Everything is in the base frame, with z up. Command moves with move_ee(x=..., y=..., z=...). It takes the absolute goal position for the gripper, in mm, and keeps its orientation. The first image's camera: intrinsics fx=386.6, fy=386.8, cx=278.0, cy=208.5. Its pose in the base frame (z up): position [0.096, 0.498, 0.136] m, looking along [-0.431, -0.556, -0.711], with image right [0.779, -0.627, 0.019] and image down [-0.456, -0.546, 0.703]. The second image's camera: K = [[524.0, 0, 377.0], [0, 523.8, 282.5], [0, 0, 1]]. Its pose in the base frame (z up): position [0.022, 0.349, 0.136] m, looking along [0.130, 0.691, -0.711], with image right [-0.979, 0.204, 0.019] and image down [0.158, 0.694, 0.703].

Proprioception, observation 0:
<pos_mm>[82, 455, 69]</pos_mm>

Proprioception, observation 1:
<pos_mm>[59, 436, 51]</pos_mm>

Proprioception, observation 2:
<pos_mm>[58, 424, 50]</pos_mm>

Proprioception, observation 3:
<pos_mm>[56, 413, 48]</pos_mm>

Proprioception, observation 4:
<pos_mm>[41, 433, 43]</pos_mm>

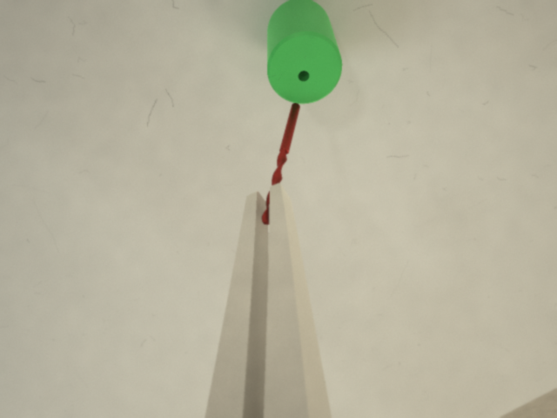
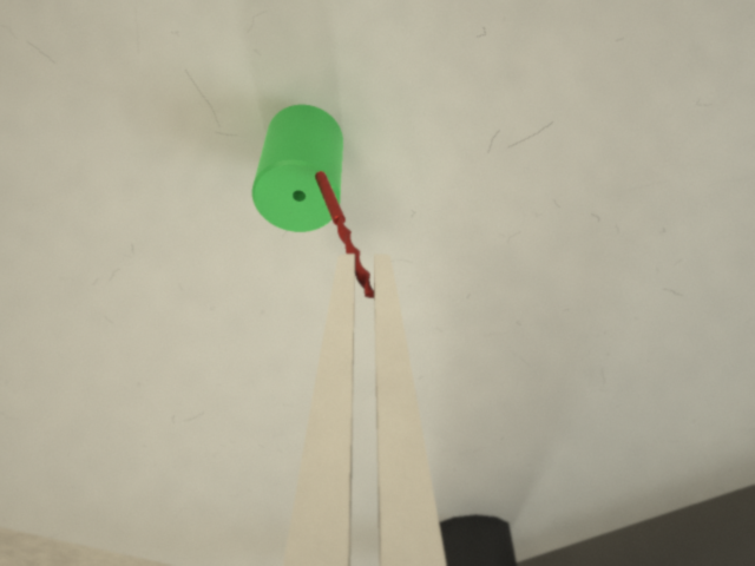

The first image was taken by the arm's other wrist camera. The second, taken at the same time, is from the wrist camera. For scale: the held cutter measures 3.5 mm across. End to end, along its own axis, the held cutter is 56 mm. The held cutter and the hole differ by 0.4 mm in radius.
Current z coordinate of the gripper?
43
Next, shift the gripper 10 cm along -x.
move_ee(x=-59, y=433, z=43)
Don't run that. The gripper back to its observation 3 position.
move_ee(x=56, y=413, z=48)
